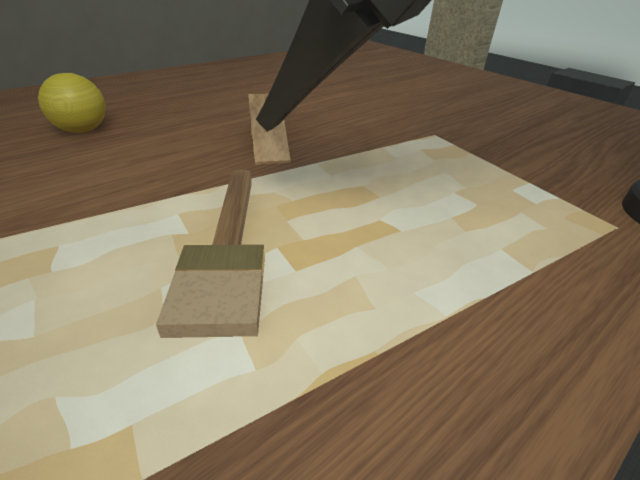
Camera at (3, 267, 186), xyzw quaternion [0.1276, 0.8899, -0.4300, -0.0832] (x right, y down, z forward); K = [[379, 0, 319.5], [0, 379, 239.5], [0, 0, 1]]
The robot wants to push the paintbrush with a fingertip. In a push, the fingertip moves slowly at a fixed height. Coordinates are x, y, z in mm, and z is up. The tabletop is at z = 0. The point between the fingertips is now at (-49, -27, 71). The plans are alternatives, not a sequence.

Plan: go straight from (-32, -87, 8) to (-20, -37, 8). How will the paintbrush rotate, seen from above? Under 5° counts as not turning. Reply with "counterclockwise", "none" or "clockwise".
none

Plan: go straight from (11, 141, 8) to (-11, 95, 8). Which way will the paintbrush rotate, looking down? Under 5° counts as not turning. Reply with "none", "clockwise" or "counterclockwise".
counterclockwise

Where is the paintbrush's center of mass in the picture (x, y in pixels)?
(225, 252)

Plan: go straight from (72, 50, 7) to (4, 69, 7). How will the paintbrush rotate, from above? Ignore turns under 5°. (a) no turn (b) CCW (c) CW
b

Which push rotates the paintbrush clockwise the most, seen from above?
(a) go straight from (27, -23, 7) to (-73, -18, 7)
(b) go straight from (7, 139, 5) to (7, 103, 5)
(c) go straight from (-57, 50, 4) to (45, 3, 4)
(a)

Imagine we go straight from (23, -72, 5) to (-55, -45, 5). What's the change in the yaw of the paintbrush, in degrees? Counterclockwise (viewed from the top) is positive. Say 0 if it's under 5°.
-23
